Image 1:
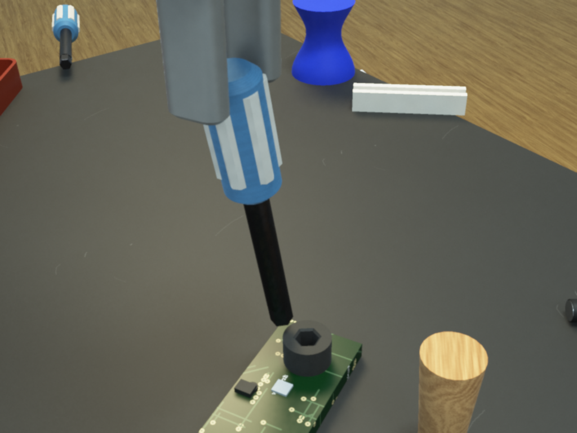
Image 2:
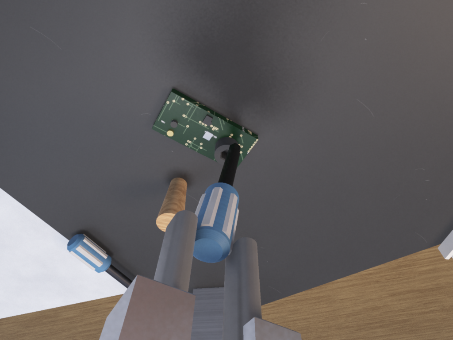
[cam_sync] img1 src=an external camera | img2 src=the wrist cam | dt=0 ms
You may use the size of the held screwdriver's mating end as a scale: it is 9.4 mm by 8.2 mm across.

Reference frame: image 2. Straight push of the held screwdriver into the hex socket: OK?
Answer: Not yet. Tilt the held screwdriver's tail end 6.7 degrees right and 7.2 degrees away from the camera, pivoting on its tip. Move the held screwdriver 7 mm left and 10 mm away from the camera. Then slide it straight in.
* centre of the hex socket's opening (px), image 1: (307, 337)
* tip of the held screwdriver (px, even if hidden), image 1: (282, 319)
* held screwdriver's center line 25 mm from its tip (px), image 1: (272, 277)
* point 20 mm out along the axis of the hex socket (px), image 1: (307, 299)
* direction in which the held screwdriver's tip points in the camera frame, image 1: [0.14, 0.74, 0.66]
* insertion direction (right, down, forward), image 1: [0.02, 0.82, 0.57]
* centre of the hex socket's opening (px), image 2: (226, 155)
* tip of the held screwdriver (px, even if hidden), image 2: (235, 148)
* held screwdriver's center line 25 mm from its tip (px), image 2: (231, 162)
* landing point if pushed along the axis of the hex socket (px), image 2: (235, 145)
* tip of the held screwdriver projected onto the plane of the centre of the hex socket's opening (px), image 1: (282, 327)
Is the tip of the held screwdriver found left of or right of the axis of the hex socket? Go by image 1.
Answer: left
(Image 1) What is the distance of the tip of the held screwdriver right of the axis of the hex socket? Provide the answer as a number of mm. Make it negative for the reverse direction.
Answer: -10
